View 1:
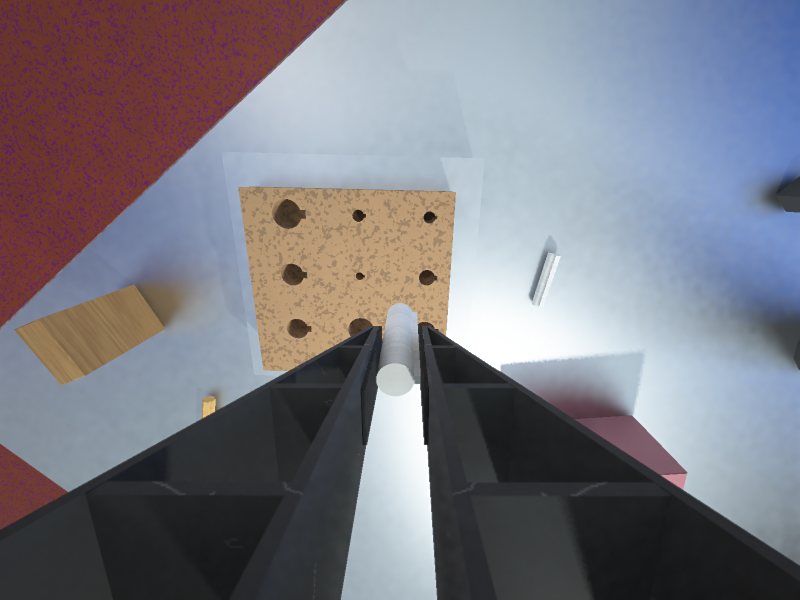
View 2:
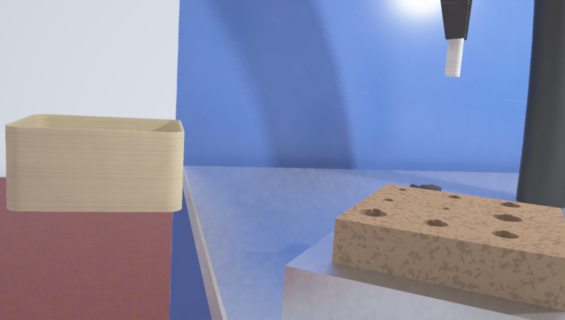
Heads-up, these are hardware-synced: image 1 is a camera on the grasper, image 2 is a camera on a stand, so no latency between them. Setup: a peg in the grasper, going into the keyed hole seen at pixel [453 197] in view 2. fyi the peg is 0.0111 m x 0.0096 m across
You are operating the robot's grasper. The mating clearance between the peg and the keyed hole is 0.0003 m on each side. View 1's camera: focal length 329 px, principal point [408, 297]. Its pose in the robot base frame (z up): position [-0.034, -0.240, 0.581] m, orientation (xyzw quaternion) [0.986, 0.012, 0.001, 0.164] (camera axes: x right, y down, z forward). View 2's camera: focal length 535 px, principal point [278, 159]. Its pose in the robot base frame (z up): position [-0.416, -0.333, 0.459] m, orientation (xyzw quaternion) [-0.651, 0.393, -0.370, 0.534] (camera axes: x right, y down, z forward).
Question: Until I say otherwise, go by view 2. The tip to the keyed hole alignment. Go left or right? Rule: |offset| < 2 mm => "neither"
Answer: Right

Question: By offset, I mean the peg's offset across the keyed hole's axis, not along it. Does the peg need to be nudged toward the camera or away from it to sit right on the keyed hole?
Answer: Away from it

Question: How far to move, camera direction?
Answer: 13.7 mm away from the camera.

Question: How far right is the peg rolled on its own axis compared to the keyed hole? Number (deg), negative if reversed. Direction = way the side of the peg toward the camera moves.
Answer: +1
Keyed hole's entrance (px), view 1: [426, 277]
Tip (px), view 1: [400, 315]
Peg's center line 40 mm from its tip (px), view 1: [395, 372]
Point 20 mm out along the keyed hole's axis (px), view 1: [428, 287]
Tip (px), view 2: [452, 76]
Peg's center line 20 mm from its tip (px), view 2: [455, 46]
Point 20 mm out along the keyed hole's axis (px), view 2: [456, 169]
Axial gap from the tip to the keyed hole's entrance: 84.5 mm
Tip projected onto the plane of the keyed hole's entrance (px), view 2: [438, 198]
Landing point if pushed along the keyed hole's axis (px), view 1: [403, 264]

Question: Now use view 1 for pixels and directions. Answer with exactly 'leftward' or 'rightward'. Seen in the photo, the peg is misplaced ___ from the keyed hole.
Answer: leftward

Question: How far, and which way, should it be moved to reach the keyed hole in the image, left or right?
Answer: 14.5 mm right
